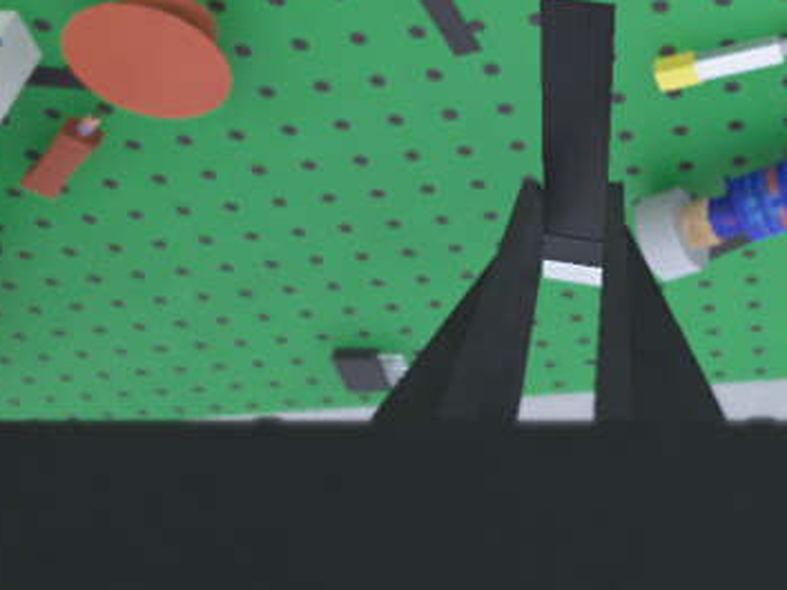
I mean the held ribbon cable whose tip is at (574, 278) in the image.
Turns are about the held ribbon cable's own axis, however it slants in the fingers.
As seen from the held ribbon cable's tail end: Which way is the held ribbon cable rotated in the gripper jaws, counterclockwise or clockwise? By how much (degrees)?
clockwise, 9 degrees
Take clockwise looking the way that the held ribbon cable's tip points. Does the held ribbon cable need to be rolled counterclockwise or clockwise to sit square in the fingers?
counterclockwise
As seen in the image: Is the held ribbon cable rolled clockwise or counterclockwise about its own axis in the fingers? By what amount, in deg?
clockwise, 9 degrees
